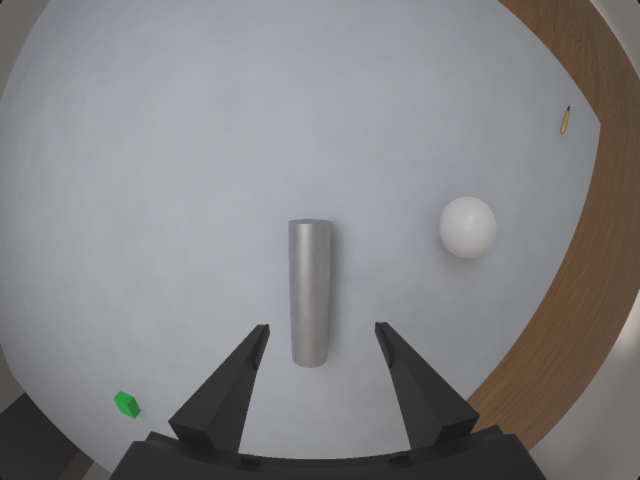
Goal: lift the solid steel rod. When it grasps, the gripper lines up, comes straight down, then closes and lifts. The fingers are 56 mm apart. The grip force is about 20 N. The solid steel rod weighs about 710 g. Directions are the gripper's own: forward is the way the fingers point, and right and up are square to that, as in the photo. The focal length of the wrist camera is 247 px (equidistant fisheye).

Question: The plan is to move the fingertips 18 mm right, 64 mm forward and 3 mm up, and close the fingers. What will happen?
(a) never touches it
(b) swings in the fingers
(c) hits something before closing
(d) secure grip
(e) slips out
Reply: c

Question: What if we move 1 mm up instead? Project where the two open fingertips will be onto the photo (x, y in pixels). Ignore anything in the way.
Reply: [269, 327] and [374, 324]

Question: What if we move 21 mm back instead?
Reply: [261, 351] and [383, 348]
